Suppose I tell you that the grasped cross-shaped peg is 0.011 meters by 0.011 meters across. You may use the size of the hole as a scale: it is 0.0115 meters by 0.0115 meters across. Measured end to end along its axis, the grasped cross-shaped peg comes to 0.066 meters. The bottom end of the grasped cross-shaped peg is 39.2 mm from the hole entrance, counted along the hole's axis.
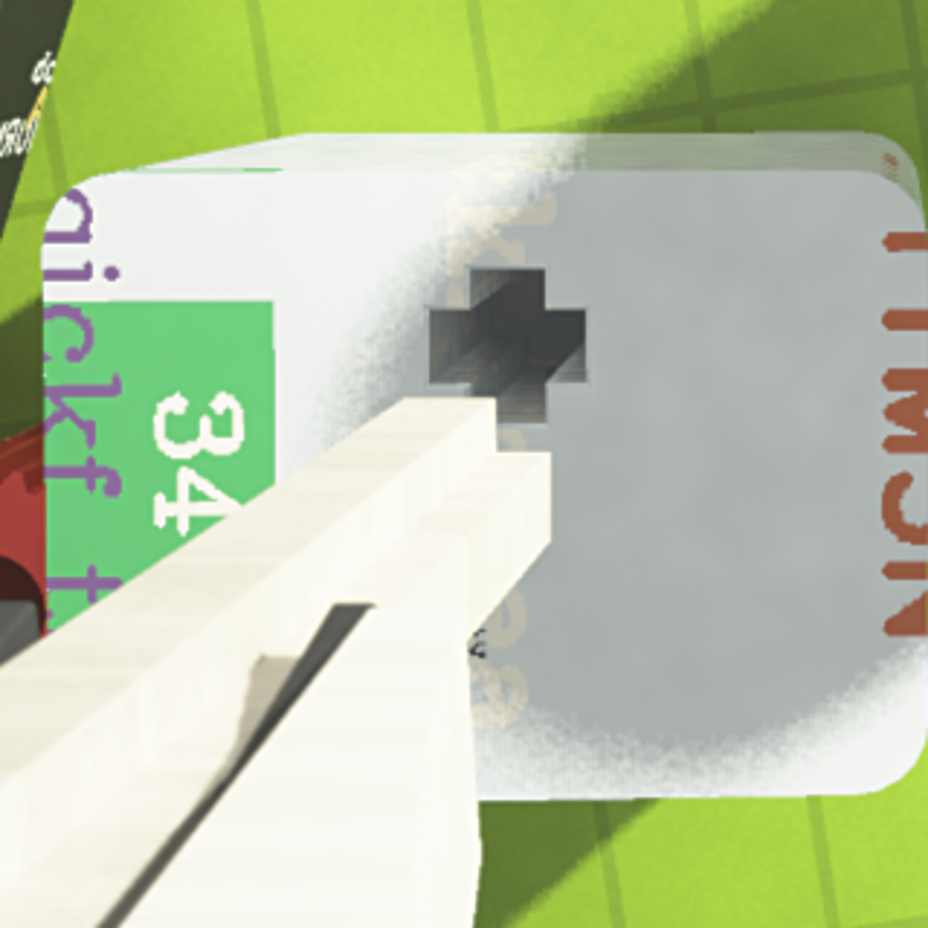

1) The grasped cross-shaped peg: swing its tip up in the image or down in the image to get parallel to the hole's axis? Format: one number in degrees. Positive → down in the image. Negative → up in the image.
0

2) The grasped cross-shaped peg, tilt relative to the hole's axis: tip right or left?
right

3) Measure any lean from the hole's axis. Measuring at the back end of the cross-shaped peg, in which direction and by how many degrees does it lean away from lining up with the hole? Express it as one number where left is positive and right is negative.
+3°

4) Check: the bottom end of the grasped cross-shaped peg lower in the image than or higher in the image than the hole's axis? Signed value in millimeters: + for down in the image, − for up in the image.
2

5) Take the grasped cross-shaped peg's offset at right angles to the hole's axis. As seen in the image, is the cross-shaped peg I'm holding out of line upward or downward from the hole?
downward
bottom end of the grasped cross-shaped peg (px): [450, 496]
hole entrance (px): [507, 346]
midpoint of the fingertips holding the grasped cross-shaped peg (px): [198, 717]
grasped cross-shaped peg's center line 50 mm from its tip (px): [59, 849]
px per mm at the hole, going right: 13.6
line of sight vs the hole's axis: 13°
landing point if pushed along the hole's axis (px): [560, 376]
